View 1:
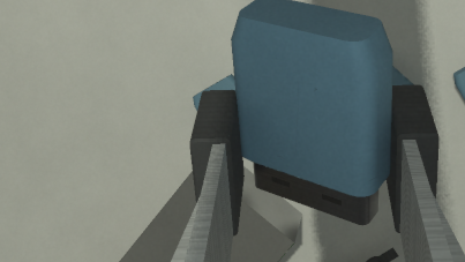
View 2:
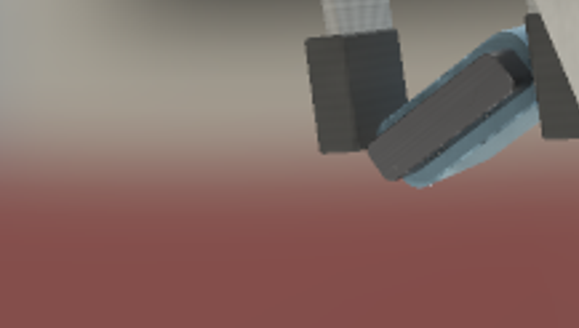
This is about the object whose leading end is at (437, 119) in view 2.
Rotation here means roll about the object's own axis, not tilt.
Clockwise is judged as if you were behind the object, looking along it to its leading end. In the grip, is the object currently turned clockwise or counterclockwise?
Clockwise

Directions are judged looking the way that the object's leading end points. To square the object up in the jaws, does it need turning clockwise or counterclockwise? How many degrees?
30° counterclockwise

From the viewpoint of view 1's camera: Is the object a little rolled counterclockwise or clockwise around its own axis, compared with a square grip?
Clockwise
